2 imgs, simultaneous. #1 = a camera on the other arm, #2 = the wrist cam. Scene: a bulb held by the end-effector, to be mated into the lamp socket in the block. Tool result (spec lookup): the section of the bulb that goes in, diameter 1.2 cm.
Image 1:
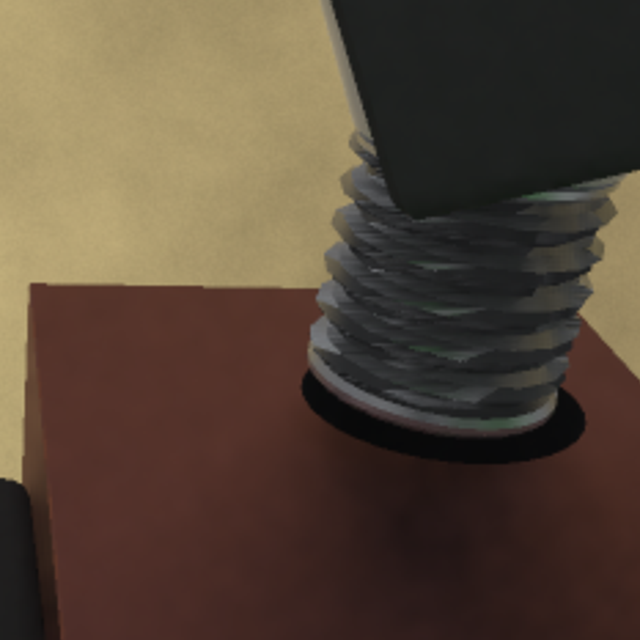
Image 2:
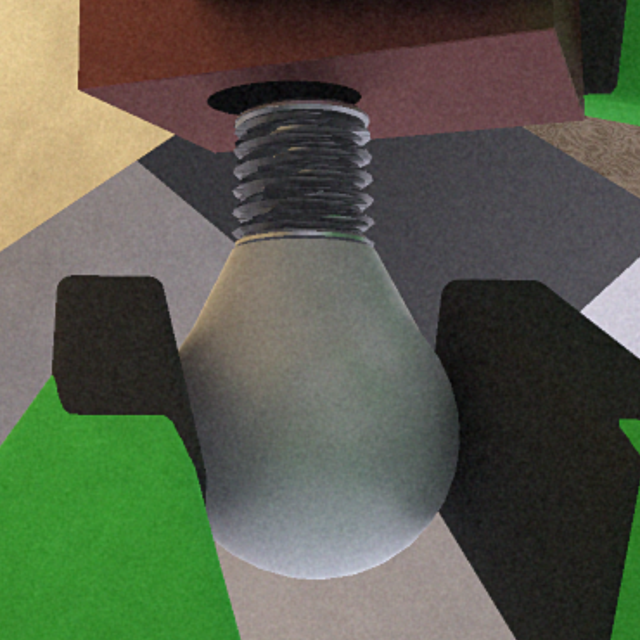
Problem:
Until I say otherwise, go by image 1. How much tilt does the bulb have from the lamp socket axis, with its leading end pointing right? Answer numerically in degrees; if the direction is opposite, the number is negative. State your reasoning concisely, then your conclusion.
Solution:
Leading end at (427,382)
10 mm back along its center line: (478,182)
If it were straight, that would be at (458,180)
The difference has a component of 20.2 px right
At about 23.36 px/mm, that's 20.2 / 23.36 = 0.9 mm
Its rear end leans asin(0.9 / 10) = 5° that way, so its leading end points left
Final answer: -5

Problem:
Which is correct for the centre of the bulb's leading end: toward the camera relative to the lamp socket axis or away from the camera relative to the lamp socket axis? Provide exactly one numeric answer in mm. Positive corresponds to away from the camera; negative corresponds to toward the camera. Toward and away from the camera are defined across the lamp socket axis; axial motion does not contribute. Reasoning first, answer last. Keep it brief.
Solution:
Image 1: leading end at (427,382), lamp socket at (440,399)
Image 2: leading end at (301,118), lamp socket at (282,100)
Let g be the gap along the axis, d the offset away from image 1's camera, and s the offset to the right in image 1
s ≈ -0.7 mm
In image 1 it looks 0.7 mm out along the axis: 0.91 g + 0.41 d = 0.7
In image 2 it looks 1.6 mm across the axis (right is positive): -1.0 d - 0.01 s = 1.6
Solving: g = 1.5 mm, d = -1.6 mm
Final answer: -1.6

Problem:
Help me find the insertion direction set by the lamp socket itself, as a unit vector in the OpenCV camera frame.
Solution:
[-0.02, 0.91, 0.41]

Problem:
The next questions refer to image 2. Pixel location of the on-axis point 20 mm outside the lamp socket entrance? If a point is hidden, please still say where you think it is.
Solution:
(285,329)

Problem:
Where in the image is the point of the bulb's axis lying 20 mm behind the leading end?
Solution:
(303,346)

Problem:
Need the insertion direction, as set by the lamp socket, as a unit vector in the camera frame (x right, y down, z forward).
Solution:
[0.02, -0.99, 0.14]

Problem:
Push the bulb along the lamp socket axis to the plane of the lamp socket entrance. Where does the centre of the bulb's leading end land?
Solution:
(300,102)

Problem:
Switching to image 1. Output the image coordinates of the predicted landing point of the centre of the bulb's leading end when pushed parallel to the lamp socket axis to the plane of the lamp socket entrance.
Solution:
(423,410)

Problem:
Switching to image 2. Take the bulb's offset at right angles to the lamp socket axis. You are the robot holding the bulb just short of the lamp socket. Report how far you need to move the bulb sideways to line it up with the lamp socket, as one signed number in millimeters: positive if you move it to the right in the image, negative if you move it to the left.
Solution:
-1.6 mm

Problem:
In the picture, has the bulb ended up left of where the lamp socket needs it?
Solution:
No
